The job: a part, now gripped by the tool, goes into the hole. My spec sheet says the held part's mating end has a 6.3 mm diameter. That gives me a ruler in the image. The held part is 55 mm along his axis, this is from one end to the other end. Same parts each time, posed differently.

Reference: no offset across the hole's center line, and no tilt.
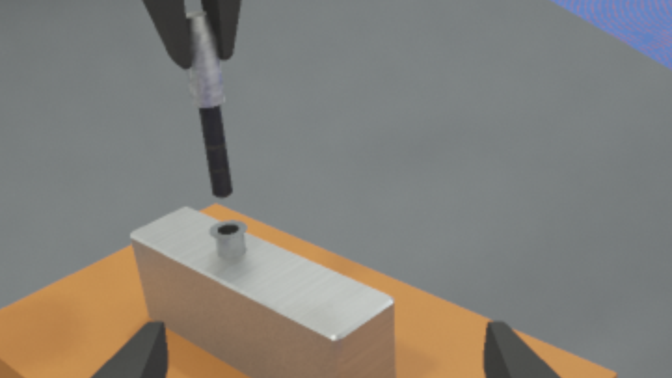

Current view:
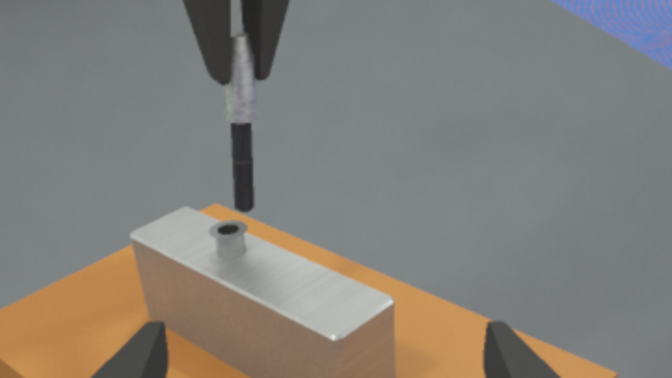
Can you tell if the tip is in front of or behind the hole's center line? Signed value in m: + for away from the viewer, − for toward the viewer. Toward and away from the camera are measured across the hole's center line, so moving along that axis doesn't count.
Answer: 0.0055
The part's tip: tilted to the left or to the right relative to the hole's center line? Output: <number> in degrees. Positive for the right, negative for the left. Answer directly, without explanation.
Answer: -5.3
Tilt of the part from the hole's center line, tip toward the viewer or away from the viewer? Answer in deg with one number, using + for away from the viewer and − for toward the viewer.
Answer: -2.9
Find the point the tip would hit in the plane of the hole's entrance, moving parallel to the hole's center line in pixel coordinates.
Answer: [245, 218]

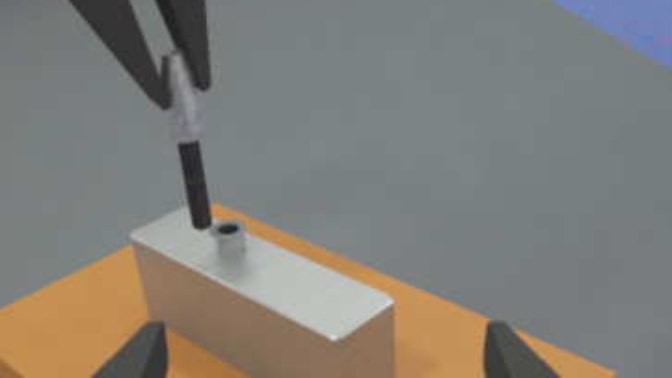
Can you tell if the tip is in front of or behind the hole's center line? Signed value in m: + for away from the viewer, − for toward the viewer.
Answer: -0.0028
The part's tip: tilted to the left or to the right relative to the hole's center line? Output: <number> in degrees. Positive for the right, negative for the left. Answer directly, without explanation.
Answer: 0.0
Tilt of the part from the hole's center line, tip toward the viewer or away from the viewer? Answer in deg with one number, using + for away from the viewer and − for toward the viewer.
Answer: 0.0
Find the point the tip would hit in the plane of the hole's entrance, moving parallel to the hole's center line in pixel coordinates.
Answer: [204, 237]

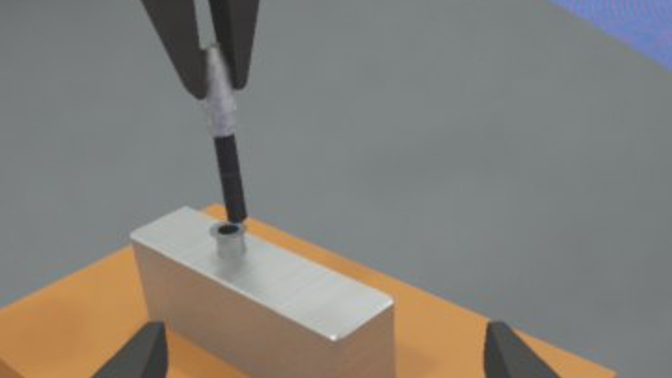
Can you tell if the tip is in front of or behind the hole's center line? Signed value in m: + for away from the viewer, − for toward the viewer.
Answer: -0.0032
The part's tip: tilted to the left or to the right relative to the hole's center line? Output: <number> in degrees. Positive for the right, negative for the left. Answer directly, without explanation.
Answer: 0.9
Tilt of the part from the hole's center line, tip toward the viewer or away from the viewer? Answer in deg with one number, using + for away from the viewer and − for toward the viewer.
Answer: 0.3
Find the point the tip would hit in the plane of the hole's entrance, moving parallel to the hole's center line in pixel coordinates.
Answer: [239, 232]

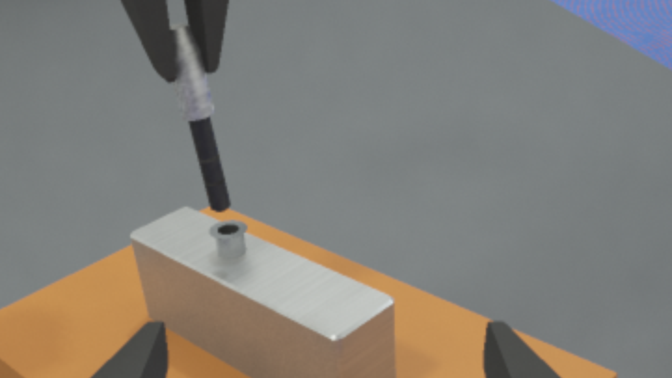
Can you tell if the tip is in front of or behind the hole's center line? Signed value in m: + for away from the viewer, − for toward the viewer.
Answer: -0.0069
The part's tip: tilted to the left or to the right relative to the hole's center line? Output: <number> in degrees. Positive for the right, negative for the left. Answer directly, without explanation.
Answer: 4.5
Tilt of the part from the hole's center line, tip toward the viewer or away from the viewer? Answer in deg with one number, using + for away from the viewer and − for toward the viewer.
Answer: -2.4
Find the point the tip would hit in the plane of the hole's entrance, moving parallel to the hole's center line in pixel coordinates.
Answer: [226, 240]

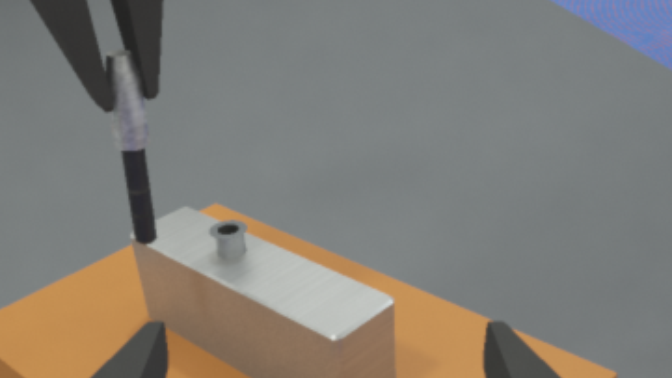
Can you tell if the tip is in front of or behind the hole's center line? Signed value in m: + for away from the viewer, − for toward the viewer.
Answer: -0.0161
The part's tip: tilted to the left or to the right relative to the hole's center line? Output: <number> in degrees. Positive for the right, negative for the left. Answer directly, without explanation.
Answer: -3.4
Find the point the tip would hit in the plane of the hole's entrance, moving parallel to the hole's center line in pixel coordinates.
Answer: [152, 268]

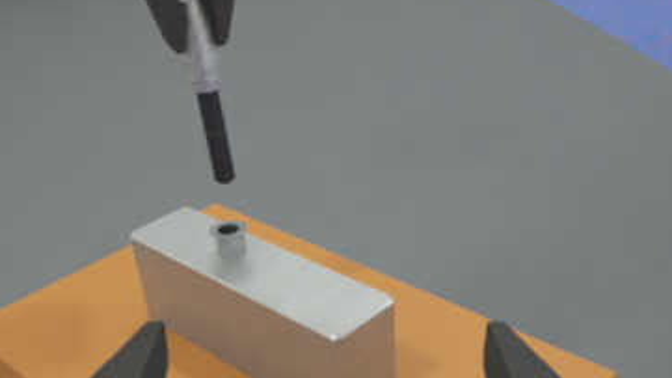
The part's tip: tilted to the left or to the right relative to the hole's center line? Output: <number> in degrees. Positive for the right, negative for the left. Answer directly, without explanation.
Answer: 2.8
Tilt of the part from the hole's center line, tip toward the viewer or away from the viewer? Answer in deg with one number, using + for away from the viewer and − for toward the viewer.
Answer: 0.7
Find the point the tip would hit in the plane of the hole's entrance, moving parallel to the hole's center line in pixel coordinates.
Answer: [232, 228]
